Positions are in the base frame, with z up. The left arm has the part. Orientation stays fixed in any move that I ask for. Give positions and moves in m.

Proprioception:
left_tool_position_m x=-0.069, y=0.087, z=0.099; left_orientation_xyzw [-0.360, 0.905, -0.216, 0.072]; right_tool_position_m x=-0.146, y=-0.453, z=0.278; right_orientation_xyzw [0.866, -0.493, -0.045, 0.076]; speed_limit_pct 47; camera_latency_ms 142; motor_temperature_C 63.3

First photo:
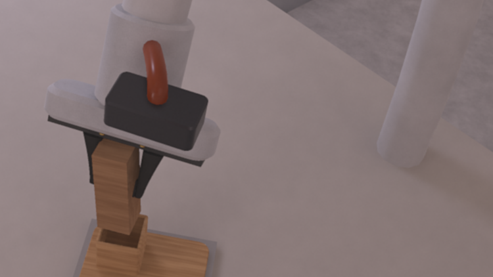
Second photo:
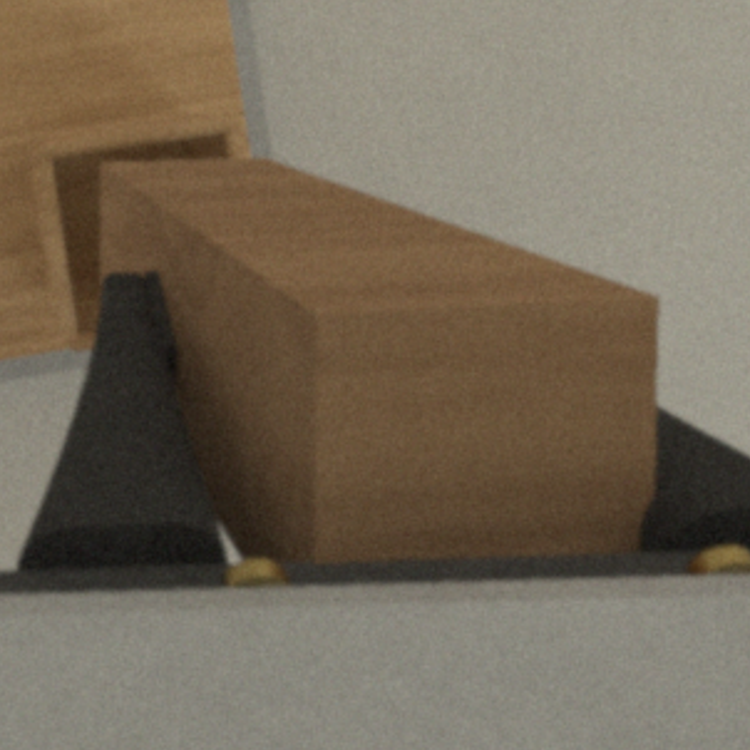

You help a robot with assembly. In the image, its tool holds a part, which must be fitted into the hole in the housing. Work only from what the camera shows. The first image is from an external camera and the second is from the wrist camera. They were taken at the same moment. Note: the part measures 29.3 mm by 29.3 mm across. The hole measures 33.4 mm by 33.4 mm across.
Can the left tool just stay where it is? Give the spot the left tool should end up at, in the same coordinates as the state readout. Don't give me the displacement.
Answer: x=-0.069, y=0.087, z=0.099
